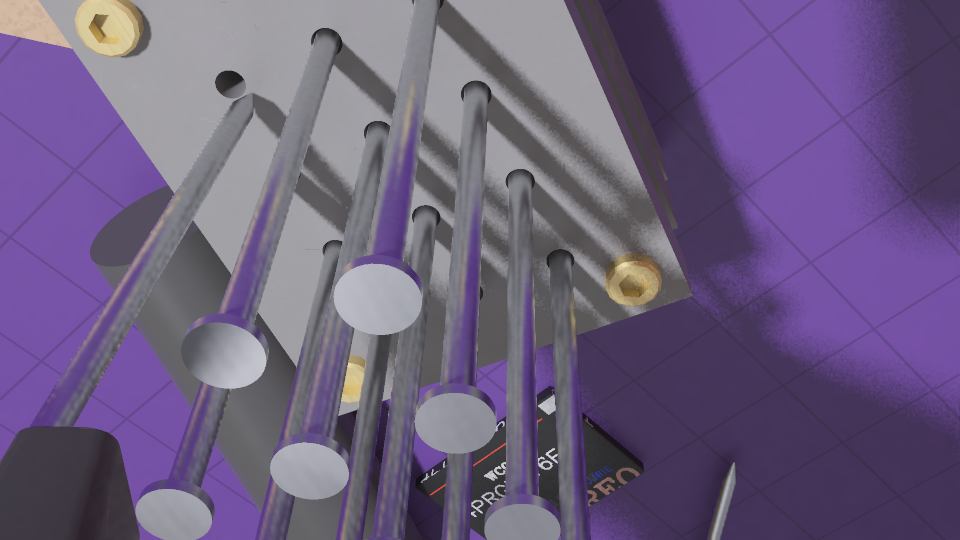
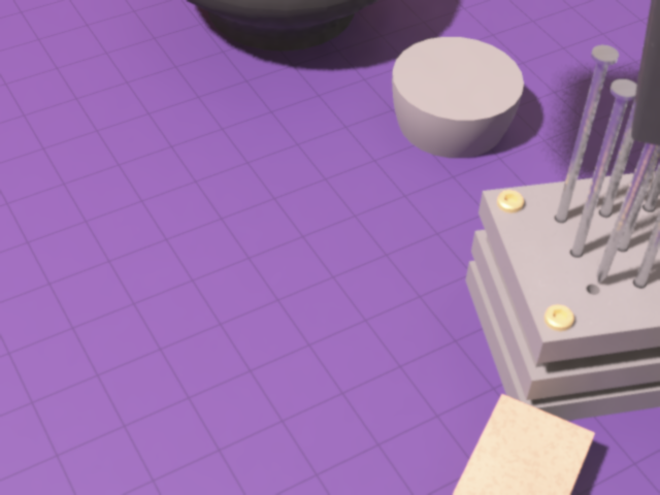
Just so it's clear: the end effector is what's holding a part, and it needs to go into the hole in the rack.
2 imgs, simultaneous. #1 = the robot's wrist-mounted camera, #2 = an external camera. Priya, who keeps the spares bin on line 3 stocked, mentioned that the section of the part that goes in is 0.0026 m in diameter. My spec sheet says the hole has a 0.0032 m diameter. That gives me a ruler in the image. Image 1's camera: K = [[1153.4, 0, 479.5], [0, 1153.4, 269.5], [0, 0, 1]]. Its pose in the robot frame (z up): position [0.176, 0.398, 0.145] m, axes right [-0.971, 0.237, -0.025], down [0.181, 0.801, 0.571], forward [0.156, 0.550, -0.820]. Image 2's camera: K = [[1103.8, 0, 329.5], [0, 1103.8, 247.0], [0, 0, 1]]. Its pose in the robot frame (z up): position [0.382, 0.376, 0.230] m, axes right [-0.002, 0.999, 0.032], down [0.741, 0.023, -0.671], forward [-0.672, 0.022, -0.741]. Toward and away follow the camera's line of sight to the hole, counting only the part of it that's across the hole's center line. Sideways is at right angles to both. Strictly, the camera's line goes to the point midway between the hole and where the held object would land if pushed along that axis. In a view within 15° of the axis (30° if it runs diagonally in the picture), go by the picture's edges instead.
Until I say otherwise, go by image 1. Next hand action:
Swing the part's tail end 4° right and 3° closer to the camera, pivoting on its tip. Shift the part 2.4 mm left. Then push it straight in.
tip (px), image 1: (251, 94)
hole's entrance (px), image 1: (230, 84)
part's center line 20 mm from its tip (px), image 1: (191, 194)
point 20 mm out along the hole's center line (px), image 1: (186, 180)
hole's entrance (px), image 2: (593, 289)
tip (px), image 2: (598, 283)
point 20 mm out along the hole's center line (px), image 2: (611, 231)
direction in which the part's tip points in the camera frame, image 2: [-0.03, 0.60, 0.80]
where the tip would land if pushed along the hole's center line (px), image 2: (598, 283)
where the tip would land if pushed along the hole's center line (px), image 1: (251, 93)
